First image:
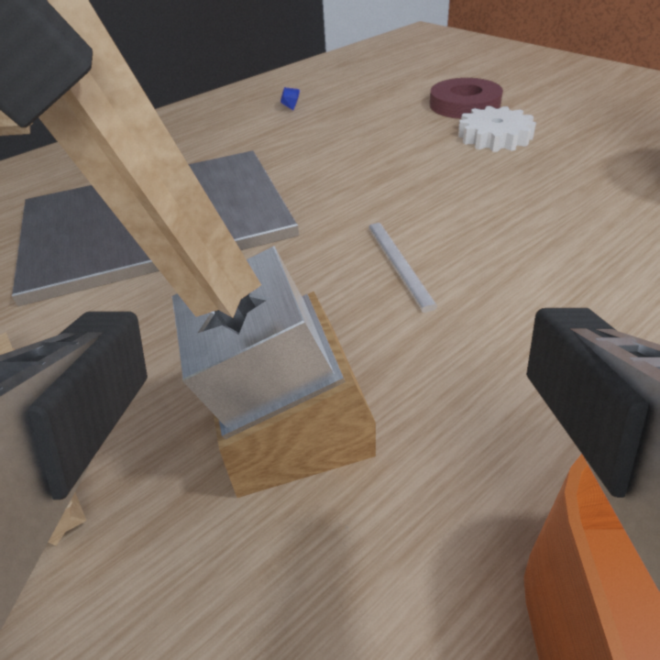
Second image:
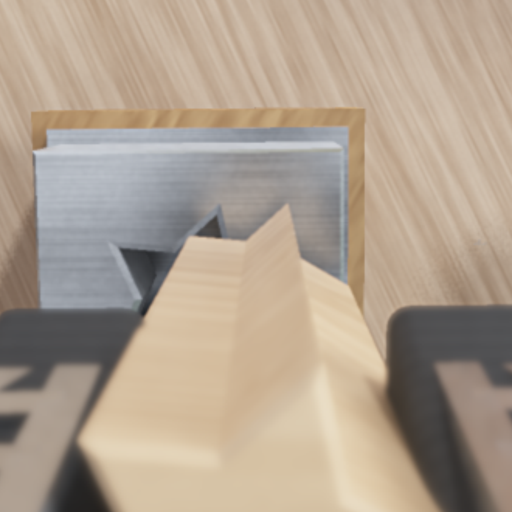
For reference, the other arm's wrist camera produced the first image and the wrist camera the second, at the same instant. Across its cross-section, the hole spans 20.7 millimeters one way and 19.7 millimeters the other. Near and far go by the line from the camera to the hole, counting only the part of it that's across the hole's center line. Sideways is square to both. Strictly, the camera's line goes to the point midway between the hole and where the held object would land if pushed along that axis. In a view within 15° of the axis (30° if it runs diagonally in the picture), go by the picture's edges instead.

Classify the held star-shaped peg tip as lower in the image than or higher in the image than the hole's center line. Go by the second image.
Higher
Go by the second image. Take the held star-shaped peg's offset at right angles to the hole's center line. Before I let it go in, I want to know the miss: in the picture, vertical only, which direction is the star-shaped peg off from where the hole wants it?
Up
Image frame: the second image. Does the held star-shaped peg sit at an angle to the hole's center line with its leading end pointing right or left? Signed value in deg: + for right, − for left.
0
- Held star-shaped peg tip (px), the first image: x=227, y=295
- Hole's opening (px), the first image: x=231, y=307
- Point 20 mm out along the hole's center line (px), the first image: x=197, y=257
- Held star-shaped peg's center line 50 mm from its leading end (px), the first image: x=110, y=124
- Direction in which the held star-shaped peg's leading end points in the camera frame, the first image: [0.33, 0.63, 0.71]
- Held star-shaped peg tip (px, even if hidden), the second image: x=261, y=286
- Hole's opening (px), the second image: x=190, y=299
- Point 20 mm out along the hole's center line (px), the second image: x=180, y=325
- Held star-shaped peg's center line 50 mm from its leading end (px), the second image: x=259, y=367
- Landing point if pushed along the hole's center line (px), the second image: x=261, y=274
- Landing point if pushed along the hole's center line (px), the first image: x=246, y=321
